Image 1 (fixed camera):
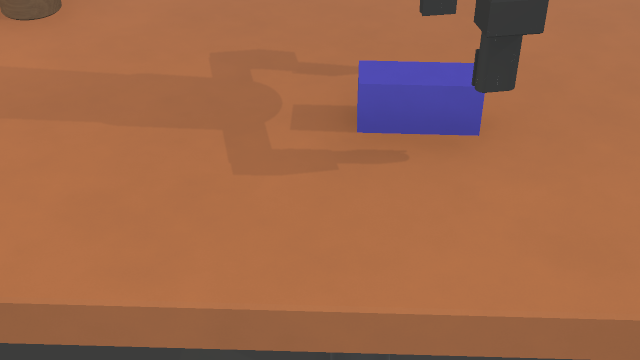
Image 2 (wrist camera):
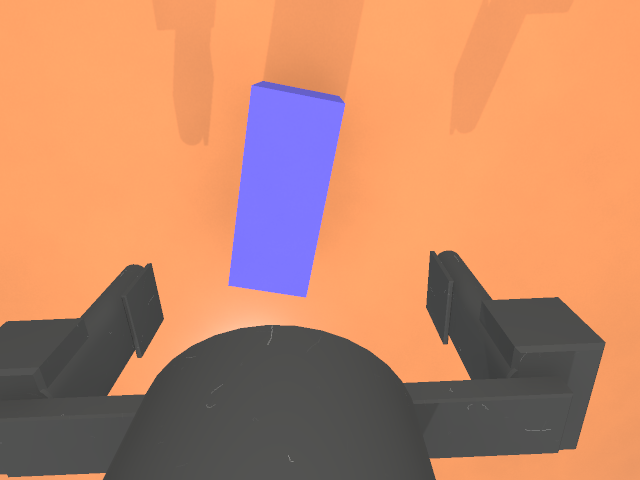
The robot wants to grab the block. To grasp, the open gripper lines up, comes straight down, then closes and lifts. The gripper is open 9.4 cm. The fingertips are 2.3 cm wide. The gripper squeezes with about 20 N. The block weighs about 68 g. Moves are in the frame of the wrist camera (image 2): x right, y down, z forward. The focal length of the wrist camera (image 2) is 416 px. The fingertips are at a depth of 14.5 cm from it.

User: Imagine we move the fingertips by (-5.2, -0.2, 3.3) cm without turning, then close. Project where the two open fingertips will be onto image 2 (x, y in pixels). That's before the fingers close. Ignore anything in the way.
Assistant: (66, 277) and (286, 268)

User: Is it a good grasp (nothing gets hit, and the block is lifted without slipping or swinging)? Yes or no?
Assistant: No

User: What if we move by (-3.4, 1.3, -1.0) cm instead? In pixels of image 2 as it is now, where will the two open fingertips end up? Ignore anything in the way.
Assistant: (42, 336) and (330, 323)
